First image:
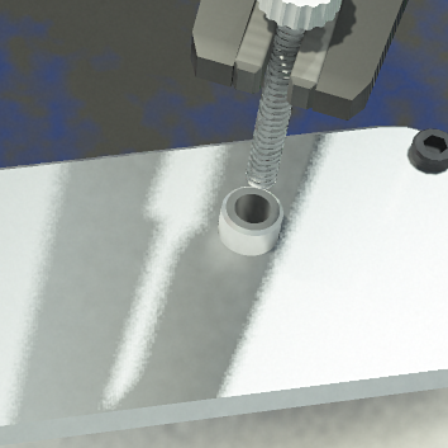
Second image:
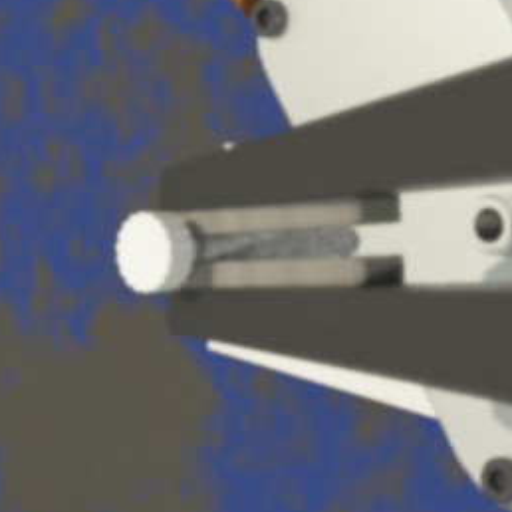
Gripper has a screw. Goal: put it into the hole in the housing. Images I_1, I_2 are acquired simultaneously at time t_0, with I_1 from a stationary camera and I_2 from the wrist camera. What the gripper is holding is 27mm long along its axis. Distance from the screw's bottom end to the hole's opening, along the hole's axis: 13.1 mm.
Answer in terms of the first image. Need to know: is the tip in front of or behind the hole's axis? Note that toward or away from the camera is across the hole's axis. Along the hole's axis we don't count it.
In front
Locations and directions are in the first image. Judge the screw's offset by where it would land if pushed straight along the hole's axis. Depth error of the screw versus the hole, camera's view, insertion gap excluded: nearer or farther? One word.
nearer
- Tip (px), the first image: (260, 178)
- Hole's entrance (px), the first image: (252, 208)
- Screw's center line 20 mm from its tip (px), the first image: (290, 34)
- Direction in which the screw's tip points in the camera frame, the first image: [-0.04, 0.60, 0.80]
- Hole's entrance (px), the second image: (488, 225)
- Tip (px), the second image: (350, 241)
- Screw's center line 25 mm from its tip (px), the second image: (162, 251)
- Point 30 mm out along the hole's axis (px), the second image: (276, 235)
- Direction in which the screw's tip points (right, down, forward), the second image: [0.83, -0.03, 0.56]
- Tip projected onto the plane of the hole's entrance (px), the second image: (437, 236)
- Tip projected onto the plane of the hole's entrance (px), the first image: (243, 260)
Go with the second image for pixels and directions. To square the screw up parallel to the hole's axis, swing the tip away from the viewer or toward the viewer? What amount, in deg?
0°
